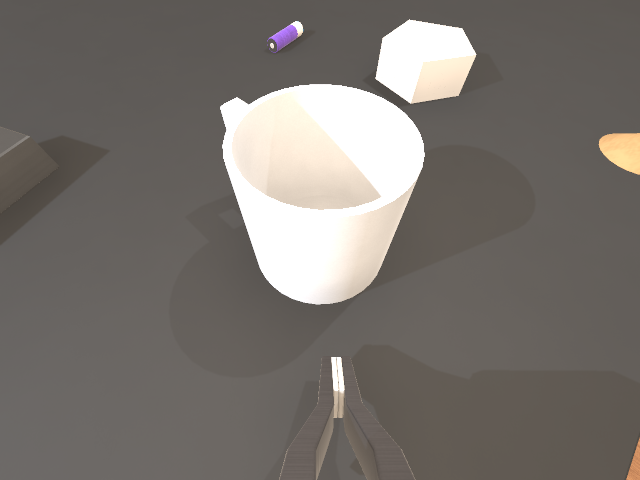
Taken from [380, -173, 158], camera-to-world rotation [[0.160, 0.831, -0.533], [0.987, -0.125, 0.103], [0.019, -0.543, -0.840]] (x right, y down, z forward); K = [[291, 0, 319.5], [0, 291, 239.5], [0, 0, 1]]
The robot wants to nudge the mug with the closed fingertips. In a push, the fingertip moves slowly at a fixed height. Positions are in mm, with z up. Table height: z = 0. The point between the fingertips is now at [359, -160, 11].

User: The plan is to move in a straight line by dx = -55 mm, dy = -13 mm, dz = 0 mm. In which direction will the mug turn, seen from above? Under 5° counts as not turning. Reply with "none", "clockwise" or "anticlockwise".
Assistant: clockwise
